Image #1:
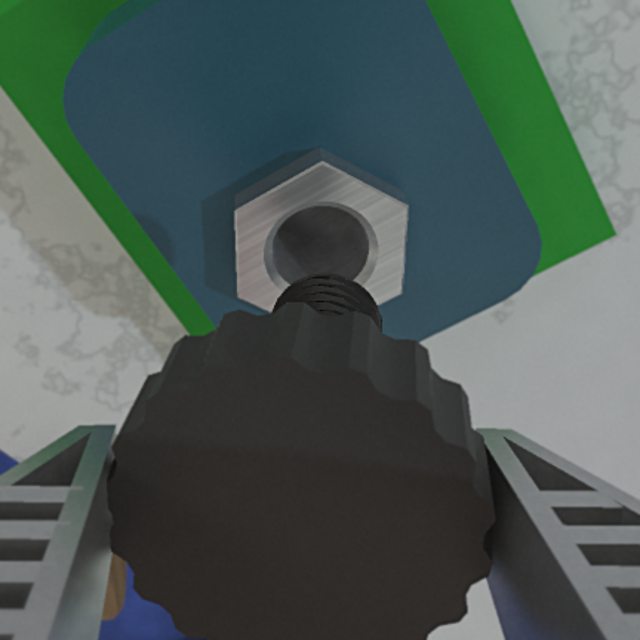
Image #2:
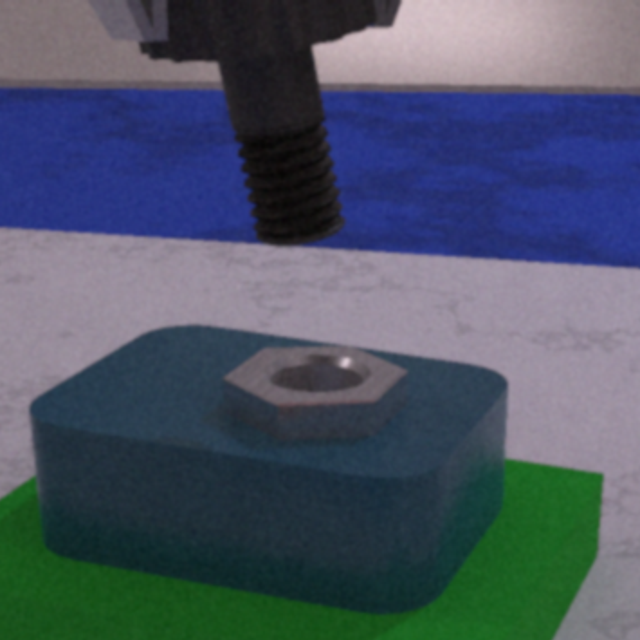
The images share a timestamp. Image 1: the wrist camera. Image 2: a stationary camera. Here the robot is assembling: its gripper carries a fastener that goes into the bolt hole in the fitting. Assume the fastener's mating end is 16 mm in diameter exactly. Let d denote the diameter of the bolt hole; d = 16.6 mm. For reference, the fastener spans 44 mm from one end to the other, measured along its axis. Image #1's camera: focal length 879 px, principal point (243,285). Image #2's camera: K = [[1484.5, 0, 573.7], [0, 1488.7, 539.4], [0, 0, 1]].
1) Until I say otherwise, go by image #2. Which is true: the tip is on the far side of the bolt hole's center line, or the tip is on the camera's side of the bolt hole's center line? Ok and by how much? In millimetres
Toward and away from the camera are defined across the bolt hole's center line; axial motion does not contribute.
Far side, 1 mm
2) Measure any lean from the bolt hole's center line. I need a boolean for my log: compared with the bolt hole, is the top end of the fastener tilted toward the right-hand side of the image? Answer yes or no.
no
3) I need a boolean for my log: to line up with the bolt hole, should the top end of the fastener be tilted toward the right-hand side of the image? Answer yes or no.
yes
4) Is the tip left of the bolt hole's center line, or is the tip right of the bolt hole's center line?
Left
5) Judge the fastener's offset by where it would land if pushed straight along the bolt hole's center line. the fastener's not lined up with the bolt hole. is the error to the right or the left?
to the left
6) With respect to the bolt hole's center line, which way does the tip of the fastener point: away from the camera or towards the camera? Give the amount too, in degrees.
Away, 2°
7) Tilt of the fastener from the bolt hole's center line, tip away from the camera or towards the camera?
Away
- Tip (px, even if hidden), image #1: (326,321)
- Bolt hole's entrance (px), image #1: (320,254)
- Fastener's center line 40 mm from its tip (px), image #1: (296,501)
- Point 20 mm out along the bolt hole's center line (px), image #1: (331,315)
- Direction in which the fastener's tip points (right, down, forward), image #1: [0.16, -0.42, 0.89]
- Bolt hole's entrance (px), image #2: (316,372)
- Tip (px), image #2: (301,231)
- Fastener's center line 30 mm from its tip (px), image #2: (265,53)
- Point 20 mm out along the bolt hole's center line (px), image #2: (315,264)
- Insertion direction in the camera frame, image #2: [-0.06, 0.89, 0.44]
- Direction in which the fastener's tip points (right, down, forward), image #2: [0.10, 0.86, 0.50]
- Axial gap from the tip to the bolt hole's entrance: 25 mm
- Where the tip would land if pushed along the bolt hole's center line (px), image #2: (303,370)
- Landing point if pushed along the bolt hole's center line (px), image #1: (313,242)
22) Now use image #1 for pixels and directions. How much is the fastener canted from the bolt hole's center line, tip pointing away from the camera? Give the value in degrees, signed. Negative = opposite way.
6
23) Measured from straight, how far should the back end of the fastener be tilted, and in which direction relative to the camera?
6°, away from the camera
